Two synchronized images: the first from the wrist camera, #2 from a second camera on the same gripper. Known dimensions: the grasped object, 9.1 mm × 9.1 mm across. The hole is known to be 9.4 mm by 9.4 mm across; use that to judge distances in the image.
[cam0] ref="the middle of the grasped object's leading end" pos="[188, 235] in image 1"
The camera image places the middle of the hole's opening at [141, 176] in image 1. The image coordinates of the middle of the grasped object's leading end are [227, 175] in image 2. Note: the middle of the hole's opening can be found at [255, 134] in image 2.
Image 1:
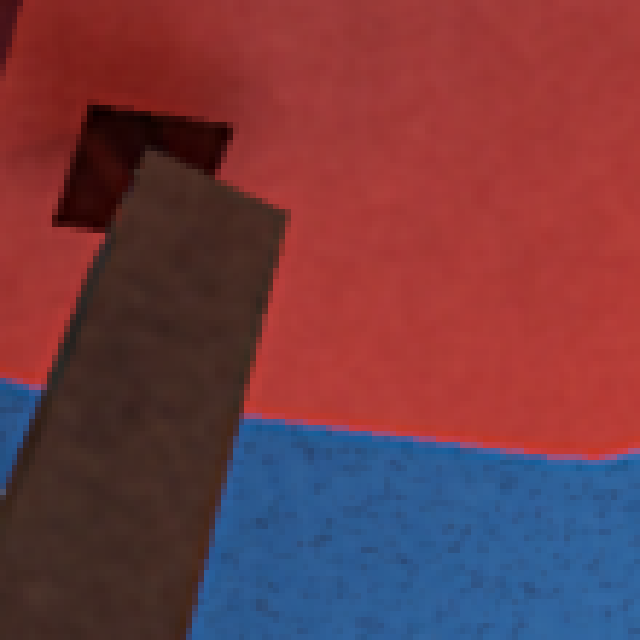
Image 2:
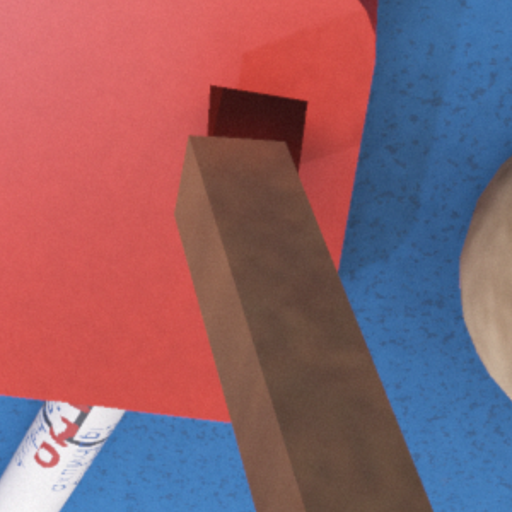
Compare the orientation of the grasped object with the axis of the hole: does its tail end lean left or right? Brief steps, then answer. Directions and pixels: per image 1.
Tip at [188, 235]
30 mm back along its center line: [87, 557]
If it were straight, that would be at [279, 606]
The difference has a component of 175.3 px left
At about 20.95 px/mm, that's 175.3 / 20.95 = 8.4 mm
Its tail end leans asin(8.4 / 30) = 16° that way, so its tip points right
So: left

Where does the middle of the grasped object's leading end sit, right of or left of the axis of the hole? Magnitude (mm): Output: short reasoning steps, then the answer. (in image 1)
Tip at [188, 235], hole at [141, 176]
Gap along the axis ≈ 6.6 mm
Pushed straight in, it lands at [173, 172]
Its miss has a component of 31.9 px right
Scale that way ≈ 16.12 px/mm
Offset = 31.9 / 16.12 = 2.0 mm
So: right, 2.0 mm

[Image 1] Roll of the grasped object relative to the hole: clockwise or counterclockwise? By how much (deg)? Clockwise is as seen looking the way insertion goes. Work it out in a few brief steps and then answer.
Across its tip, its midline runs from [127, 207] to [250, 263]
Matched to the hole, that would run from [124, 213] to [253, 257]
So it's rolled about 7° clockwise
So: clockwise, 7°

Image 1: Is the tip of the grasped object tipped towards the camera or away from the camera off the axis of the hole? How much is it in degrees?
away, 9°
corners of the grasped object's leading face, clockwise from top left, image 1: [153, 154], [280, 211], [222, 312], [101, 257]
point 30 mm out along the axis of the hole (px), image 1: [216, 514]
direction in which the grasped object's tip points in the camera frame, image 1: [0.29, -0.59, 0.76]
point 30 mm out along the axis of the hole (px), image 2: [216, 343]
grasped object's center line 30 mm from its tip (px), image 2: [306, 409]
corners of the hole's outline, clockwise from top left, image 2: [210, 84], [308, 100], [297, 179], [205, 165]
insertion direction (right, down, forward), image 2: [-0.01, -0.72, 0.70]
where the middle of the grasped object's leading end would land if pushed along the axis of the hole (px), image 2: [235, 136]

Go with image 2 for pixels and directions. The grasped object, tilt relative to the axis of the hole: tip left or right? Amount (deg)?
left, 18°

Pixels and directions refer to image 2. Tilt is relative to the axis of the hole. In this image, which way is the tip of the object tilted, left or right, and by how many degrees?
Left, 18 degrees
